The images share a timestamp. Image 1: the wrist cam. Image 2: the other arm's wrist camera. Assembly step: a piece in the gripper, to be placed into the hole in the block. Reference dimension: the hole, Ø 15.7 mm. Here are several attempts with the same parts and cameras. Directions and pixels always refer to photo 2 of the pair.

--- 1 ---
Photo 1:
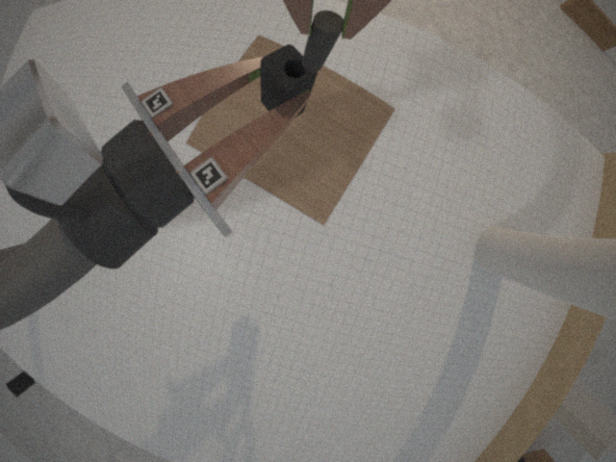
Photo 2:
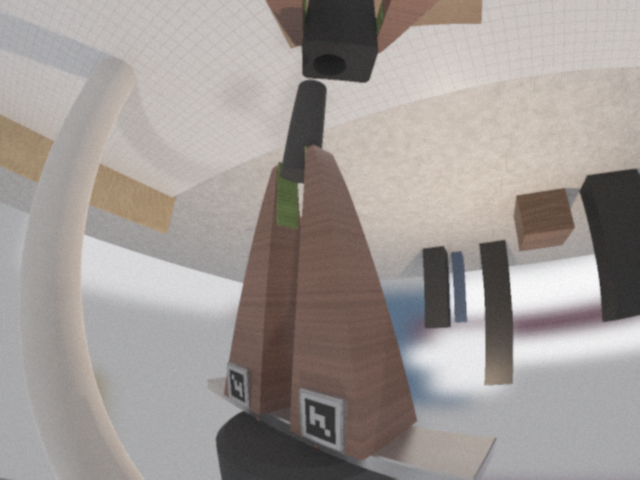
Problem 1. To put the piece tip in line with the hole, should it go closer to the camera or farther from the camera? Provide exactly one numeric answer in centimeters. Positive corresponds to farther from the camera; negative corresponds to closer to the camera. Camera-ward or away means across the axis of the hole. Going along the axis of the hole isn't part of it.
-0.73
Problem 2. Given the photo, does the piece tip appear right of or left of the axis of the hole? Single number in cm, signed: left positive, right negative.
+0.70
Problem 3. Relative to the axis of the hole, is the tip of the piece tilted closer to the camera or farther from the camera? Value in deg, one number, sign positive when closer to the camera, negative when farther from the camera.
-1
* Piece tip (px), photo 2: (312, 88)
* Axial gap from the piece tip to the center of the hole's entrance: 0.94 cm

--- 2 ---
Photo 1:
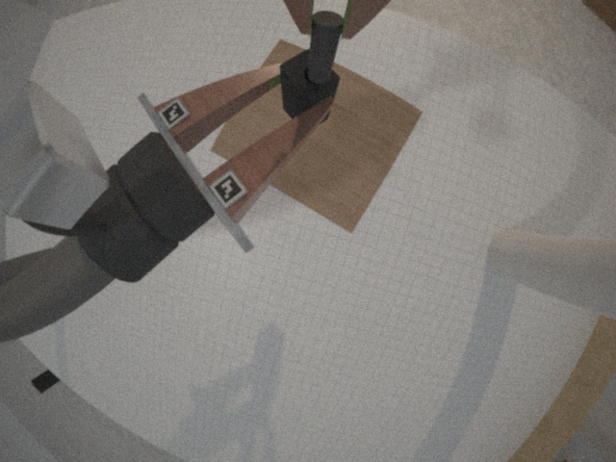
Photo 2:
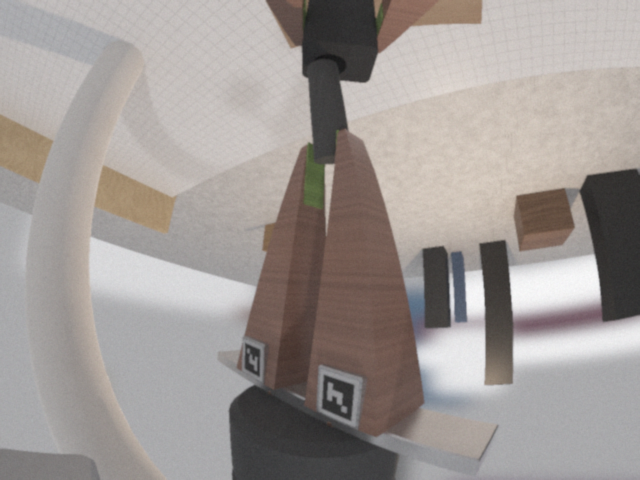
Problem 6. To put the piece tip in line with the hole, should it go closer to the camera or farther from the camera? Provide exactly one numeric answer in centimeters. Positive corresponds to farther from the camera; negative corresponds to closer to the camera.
+0.06
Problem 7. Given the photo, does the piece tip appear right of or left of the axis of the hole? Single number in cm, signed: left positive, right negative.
+0.32
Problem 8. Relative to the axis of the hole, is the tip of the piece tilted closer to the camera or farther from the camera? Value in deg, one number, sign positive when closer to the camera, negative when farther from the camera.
+10
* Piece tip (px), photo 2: (322, 67)
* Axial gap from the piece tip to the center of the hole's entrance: 0.20 cm

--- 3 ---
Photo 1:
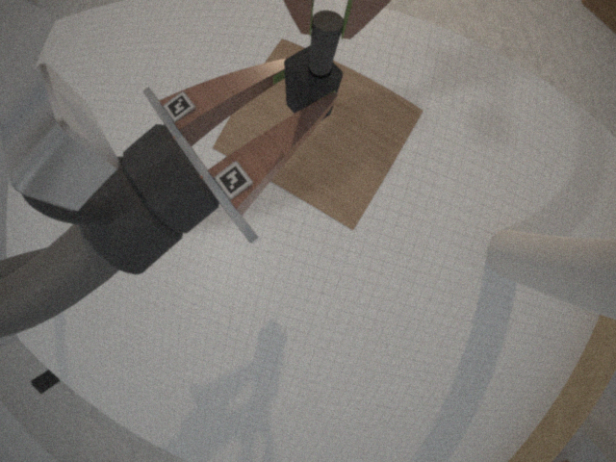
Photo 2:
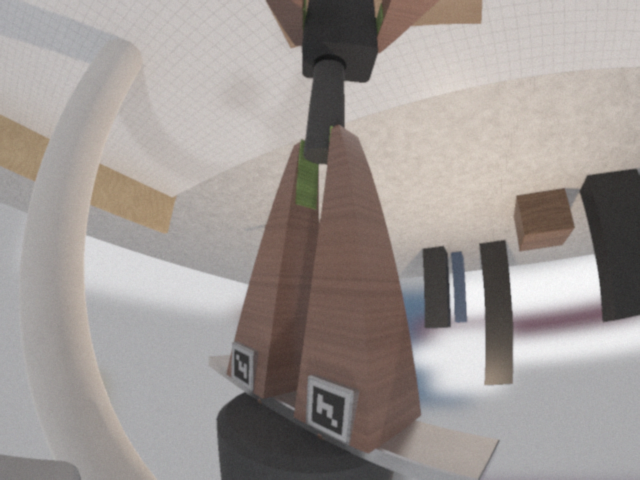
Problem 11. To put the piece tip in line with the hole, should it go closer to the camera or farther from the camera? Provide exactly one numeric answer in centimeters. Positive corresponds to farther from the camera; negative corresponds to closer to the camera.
0.00
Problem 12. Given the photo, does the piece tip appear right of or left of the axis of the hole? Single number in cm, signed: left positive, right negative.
0.00
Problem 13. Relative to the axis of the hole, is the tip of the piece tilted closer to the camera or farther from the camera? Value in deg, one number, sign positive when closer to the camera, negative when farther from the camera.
0
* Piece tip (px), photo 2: (329, 69)
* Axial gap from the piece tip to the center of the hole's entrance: 0.27 cm

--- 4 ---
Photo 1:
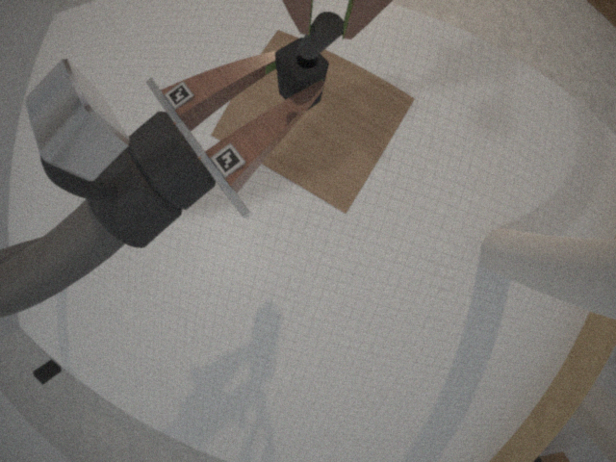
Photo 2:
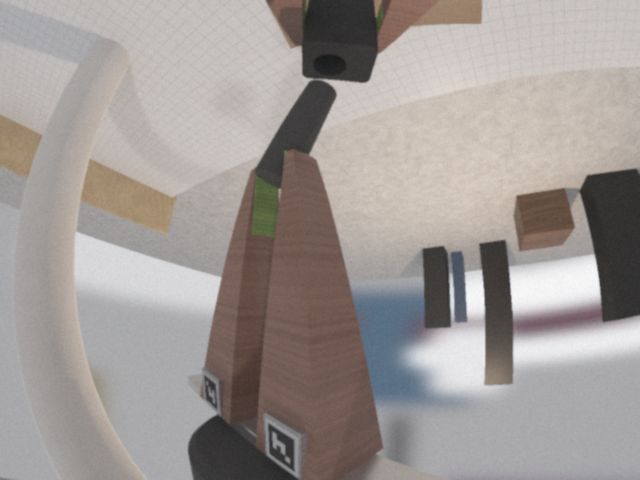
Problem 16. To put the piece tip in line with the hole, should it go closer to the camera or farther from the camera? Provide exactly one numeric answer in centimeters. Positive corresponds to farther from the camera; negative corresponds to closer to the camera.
+0.24
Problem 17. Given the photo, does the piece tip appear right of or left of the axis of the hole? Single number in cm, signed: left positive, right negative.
+0.26
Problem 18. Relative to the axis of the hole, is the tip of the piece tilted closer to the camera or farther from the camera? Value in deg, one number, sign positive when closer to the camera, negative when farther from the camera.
-2
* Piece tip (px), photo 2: (322, 90)
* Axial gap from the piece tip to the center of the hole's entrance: 1.76 cm

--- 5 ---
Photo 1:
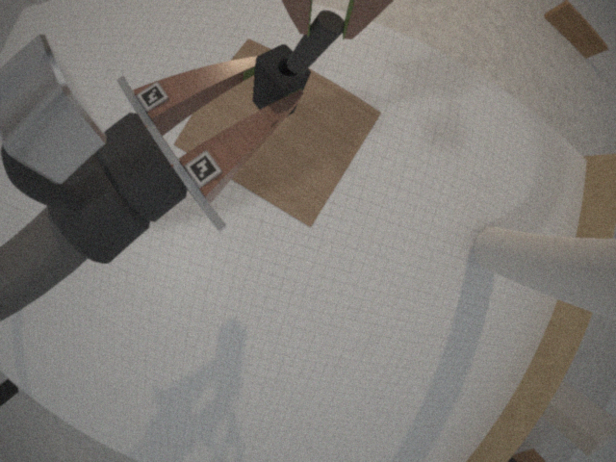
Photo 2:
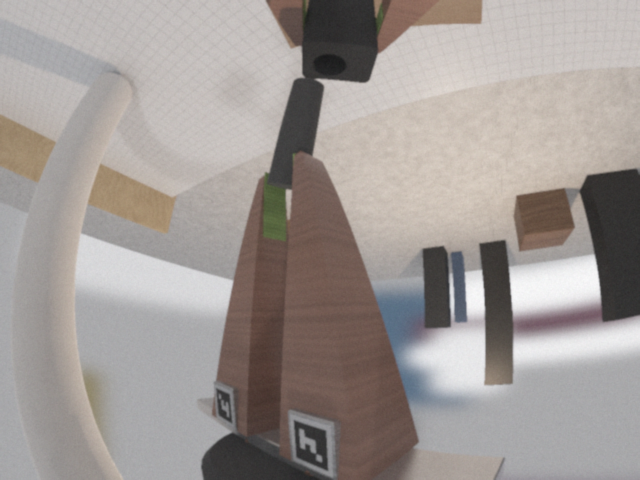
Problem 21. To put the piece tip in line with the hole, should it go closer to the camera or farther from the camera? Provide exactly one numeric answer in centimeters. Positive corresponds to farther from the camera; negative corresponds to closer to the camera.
+0.30
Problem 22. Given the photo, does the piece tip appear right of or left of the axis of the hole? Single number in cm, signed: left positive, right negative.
+0.84
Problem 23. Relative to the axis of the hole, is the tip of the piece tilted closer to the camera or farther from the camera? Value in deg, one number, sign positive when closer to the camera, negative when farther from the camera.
+10
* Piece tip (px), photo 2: (308, 85)
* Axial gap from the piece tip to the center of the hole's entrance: 1.57 cm
